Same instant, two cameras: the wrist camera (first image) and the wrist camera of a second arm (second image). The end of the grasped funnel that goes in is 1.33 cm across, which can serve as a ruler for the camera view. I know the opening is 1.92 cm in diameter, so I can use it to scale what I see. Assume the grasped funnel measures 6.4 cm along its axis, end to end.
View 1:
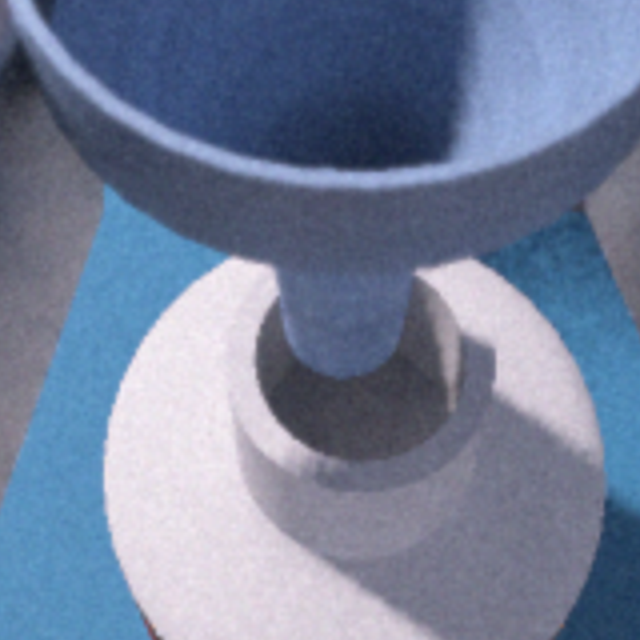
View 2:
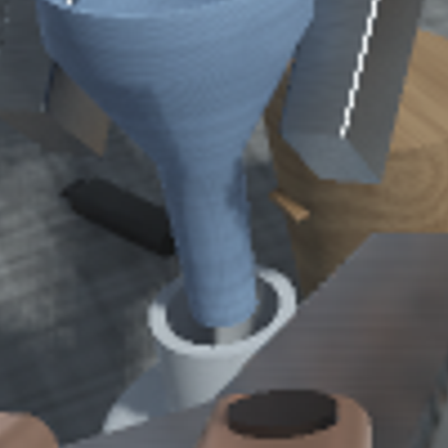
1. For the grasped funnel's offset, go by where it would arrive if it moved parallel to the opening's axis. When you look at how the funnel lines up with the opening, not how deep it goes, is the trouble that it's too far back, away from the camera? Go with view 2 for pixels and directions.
No

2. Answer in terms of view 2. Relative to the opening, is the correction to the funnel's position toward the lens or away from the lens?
Away from the lens

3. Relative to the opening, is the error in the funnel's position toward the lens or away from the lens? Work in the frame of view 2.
Toward the lens
